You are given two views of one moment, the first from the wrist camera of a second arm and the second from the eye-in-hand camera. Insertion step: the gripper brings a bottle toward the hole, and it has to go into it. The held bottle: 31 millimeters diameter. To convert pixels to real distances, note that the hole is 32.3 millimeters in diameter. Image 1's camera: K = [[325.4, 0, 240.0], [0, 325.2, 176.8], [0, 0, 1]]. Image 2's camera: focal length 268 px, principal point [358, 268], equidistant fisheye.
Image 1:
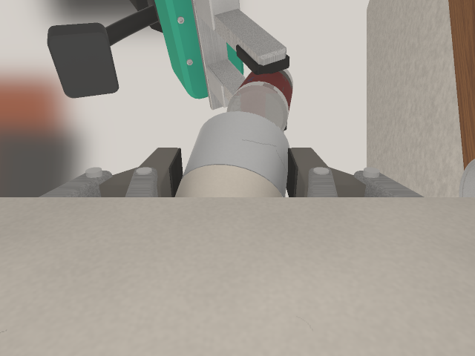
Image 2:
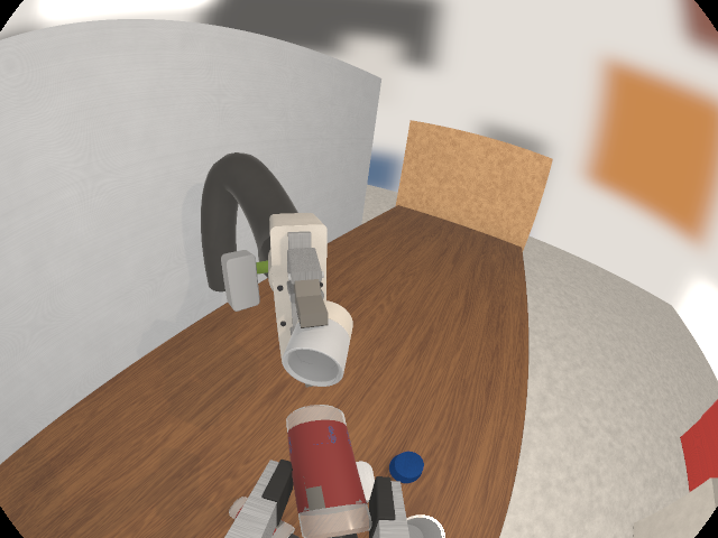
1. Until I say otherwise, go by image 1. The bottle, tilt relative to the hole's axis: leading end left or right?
left
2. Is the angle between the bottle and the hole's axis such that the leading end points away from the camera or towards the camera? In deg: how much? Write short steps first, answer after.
Leading end at [256, 117]
50 mm back along its center line: [267, 91]
If it were straight, that would be at [267, 64]
The difference has a component of 23.7 px away from the camera
At about 1.43 px/mm, that's 23.7 / 1.43 = 16.6 mm
Its back end leans asin(16.6 / 50) = 19° that way, so its leading end points towards the camera
So: towards, 19 deg
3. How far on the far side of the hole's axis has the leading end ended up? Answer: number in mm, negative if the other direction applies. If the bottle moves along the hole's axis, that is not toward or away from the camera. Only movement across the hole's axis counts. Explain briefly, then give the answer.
Image 1: leading end at [256, 117], hole at [243, 148]
Image 2: leading end at [314, 416], hole at [312, 369]
Let g be the gap along the axis, d the offset away from image 1's camera, and s the offset to the right in image 1
s ≈ 2.7 mm
In image 1 it looks 16.3 mm out along the axis: 0.71 g - 0.7 d + 0.01 s = 16.3
In image 2 it looks 8.7 mm across the axis (right is positive): 0.92 d + 0.39 s = 8.7
Solving: g = 31.1 mm, d = 8.3 mm
So: 8.3
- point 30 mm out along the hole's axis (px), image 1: [253, 104]
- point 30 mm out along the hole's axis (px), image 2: [299, 410]
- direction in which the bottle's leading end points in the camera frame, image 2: [-0.23, -0.53, 0.81]
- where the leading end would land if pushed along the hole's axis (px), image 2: [325, 372]
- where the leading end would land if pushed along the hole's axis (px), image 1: [246, 162]
